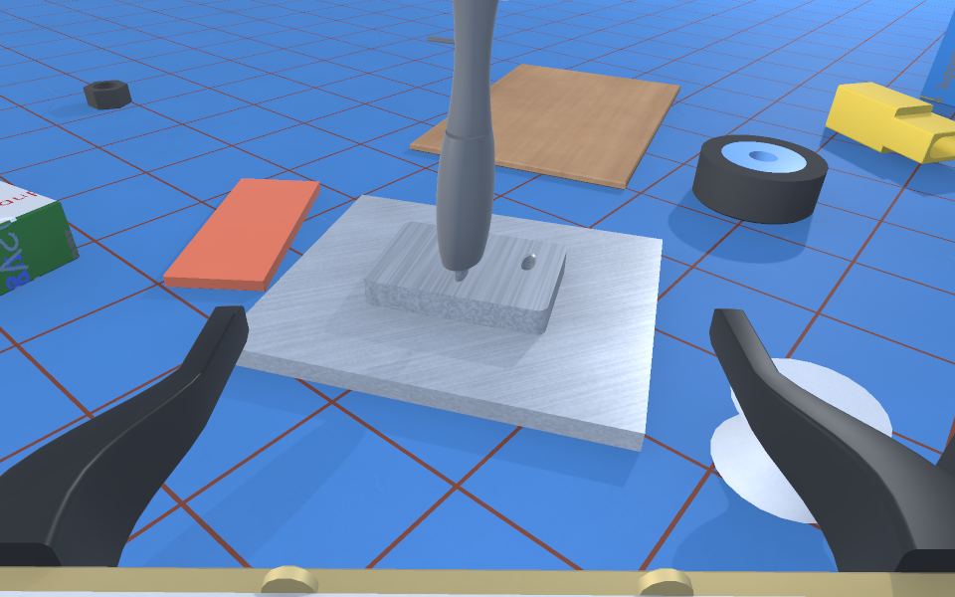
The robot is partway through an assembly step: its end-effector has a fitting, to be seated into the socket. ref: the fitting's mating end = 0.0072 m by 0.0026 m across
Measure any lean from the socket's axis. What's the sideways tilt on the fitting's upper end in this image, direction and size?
Right, 2°
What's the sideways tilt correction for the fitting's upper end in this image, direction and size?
Left, 2°
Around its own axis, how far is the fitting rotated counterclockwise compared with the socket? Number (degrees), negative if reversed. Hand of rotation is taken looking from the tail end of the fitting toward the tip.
-2
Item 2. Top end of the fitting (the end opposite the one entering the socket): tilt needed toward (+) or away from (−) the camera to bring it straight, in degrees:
2°
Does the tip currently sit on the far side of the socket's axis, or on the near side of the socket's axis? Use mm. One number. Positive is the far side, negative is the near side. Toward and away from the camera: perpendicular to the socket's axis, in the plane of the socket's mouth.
-14.7
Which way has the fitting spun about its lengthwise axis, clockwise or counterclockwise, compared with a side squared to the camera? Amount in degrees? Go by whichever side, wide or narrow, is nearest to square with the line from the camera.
Clockwise, 17°
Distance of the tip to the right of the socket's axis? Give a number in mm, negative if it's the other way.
-16.9
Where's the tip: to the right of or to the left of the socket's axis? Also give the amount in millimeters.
Left, 16.9 mm
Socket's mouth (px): [528, 261]
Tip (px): [461, 275]
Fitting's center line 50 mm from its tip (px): [472, 66]
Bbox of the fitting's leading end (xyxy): [454, 268, 468, 282]
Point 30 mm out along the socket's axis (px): [537, 155]
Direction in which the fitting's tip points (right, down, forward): [-0.06, 0.84, 0.54]
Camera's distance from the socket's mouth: 17.9 cm
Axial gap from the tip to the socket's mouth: 4.0 mm
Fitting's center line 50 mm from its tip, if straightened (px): [465, 67]
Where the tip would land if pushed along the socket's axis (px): [461, 288]
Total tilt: 2°
